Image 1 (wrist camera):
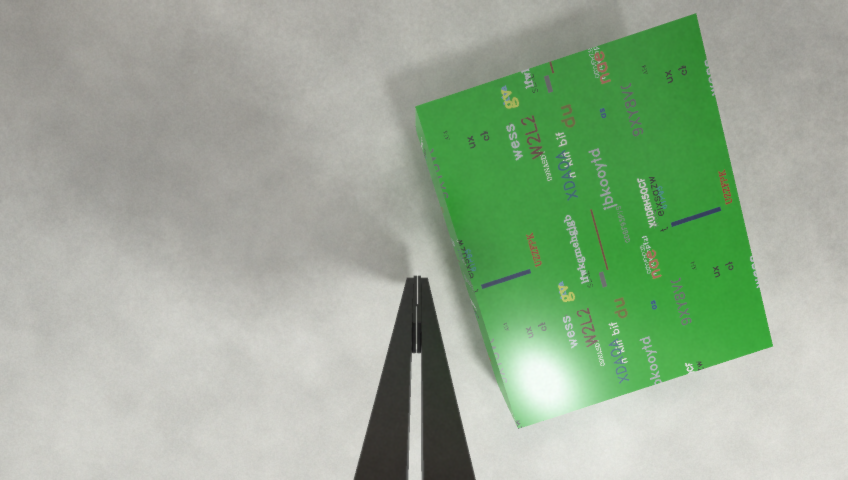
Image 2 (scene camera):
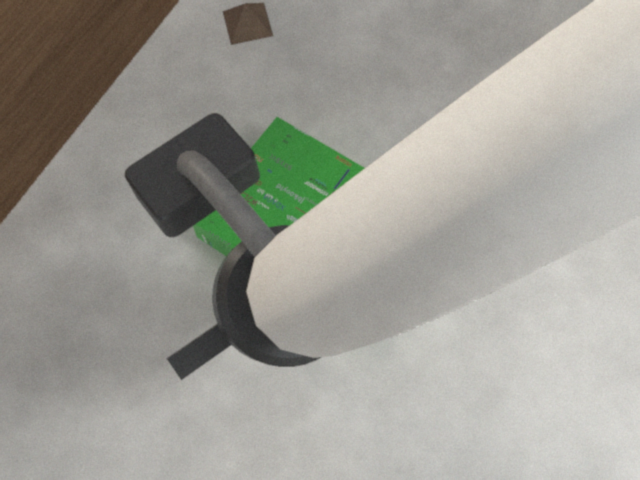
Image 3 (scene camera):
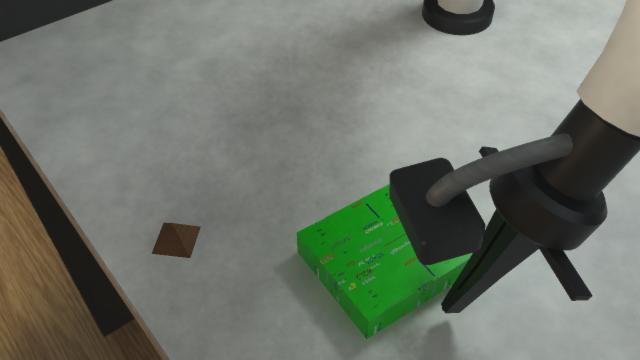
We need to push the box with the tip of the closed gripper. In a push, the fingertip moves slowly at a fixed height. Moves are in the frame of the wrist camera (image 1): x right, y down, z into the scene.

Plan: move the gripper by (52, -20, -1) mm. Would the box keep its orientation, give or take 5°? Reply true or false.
true
